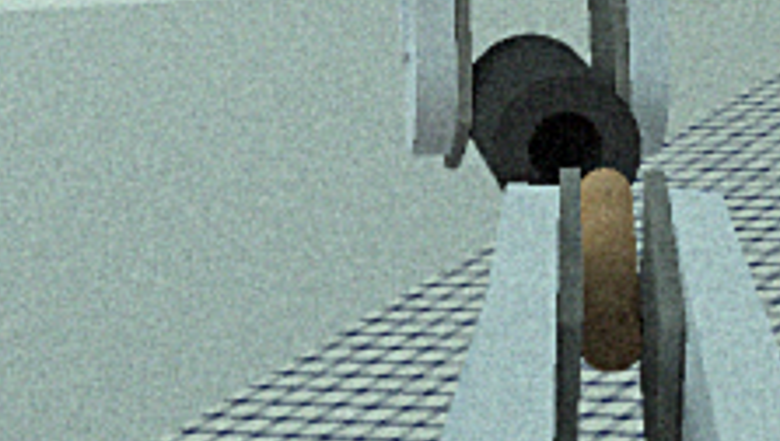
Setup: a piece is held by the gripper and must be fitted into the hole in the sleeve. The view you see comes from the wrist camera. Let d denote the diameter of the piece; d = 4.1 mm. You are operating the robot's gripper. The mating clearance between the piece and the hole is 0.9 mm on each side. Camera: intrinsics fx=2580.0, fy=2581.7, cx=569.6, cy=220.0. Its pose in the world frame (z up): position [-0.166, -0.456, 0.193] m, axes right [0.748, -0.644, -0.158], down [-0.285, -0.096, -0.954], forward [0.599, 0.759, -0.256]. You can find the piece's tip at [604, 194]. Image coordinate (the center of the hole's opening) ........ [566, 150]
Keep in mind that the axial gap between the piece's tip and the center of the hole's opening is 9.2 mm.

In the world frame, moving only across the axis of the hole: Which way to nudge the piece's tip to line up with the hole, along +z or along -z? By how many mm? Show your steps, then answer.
Move right ≈ -1.5 mm, along [0.83, -0.53, -0.16]
Move down in the image ≈ -1.7 mm, along [-0.15, 0.06, -0.99]
z: -1.5 × -0.16 + -1.7 × -0.99 = 1.9 mm
So: +z, 1.9 mm
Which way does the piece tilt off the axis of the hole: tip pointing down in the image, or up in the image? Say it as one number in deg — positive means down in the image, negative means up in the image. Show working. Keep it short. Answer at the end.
Tip at [604, 194]
30 mm back along its center line: [609, 311]
If it were straight, that would be at [678, 289]
The difference has a component of 21.6 px down in the image
At about 15.55 px/mm, that's 21.6 / 15.55 = 1.4 mm
Its rear end leans asin(1.4 / 30) = 3° that way, so its tip points up in the image
So: -3
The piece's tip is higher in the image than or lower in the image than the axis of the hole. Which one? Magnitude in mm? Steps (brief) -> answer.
Tip at [604, 194], hole at [566, 150]
Gap along the axis ≈ 9.2 mm
Pushed straight in, it lands at [586, 171]
Its miss has a component of 21.5 px down in the image
Scale that way ≈ 12.75 px/mm
Offset = 21.5 / 12.75 = 1.7 mm
So: Lower, 1.7 mm
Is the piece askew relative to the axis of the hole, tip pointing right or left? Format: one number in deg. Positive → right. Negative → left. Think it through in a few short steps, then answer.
Tip at [604, 194]
30 mm back along its center line: [609, 311]
If it were straight, that would be at [678, 289]
The difference has a component of 67.7 px left
At about 15.78 px/mm, that's 67.7 / 15.78 = 4.3 mm
Its rear end leans asin(4.3 / 30) = 8° that way, so its tip points right
So: 8
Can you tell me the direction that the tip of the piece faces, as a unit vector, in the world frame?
[0.65, 0.76, -0.01]
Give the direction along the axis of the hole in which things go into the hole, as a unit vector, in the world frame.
[0.53, 0.85, -0.03]
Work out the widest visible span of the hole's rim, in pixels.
76 px
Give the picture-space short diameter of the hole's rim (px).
73 px
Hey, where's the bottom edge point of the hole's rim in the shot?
[566, 187]
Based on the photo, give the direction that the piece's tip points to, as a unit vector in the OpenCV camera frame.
[0.00, -0.25, 0.97]
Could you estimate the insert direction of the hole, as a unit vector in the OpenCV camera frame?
[-0.14, -0.21, 0.97]
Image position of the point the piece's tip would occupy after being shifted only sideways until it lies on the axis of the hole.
[584, 172]
